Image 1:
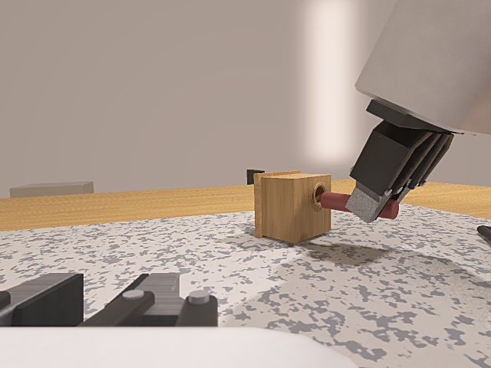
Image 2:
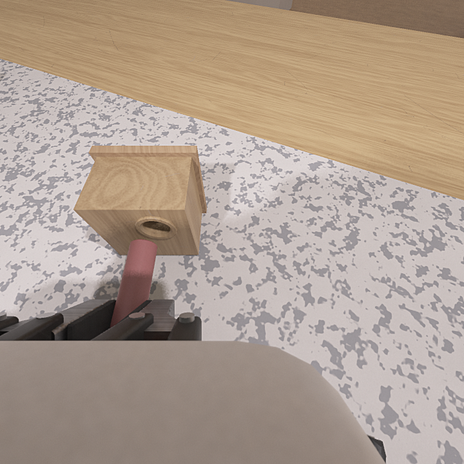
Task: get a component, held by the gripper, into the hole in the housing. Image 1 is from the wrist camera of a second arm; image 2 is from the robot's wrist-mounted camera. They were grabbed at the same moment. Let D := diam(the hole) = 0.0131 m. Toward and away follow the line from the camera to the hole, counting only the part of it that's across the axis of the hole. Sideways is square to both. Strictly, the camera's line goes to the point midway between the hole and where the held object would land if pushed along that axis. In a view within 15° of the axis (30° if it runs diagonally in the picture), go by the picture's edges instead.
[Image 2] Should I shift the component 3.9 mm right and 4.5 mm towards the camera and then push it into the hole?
Yes. It's already straight, so go ahead.
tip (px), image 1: (324, 199)
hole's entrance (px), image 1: (320, 194)
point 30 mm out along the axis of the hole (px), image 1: (357, 198)
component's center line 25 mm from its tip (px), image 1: (356, 204)
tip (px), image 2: (144, 244)
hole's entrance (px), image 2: (156, 229)
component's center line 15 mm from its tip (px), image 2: (138, 274)
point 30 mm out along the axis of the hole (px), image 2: (143, 290)
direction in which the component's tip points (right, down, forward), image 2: [0.00, -0.88, 0.48]
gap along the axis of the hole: 6.8 mm
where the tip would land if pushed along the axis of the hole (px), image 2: (147, 232)
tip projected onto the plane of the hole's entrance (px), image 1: (316, 199)
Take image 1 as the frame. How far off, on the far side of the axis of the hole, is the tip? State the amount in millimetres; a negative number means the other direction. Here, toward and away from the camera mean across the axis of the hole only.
-4.9
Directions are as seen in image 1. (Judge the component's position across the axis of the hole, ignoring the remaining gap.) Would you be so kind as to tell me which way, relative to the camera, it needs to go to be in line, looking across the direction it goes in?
Away from the camera
